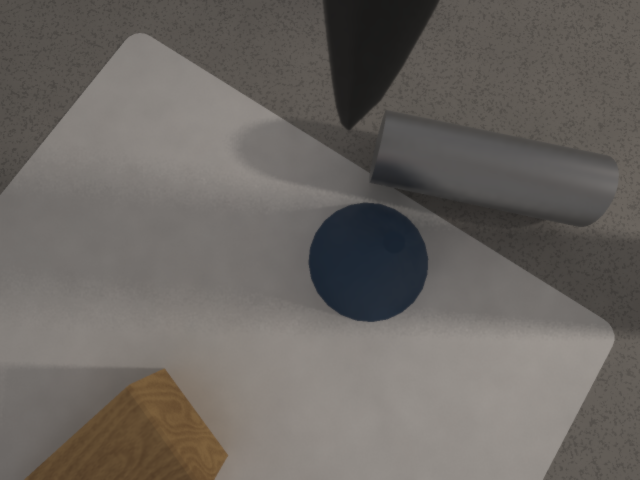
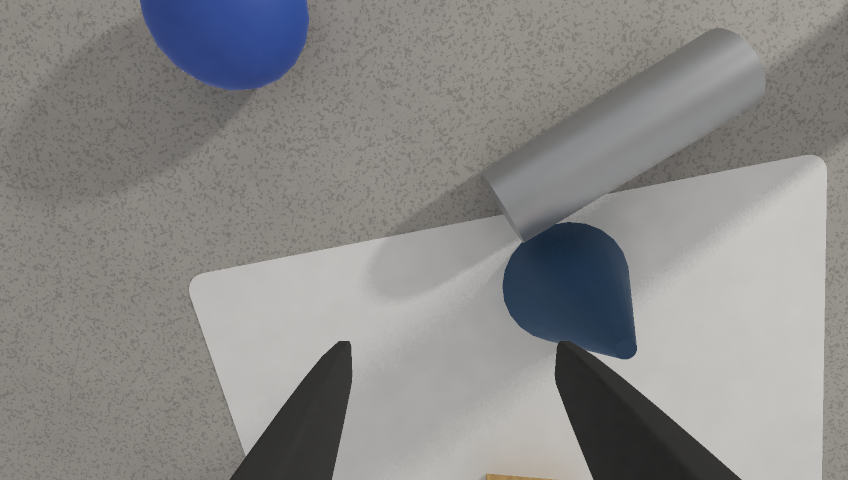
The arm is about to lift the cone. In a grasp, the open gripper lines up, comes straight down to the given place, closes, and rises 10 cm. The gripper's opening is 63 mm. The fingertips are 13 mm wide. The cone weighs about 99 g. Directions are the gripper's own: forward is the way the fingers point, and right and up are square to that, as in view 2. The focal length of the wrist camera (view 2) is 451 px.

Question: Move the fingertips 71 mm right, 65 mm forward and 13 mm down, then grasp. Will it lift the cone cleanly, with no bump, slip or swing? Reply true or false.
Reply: true
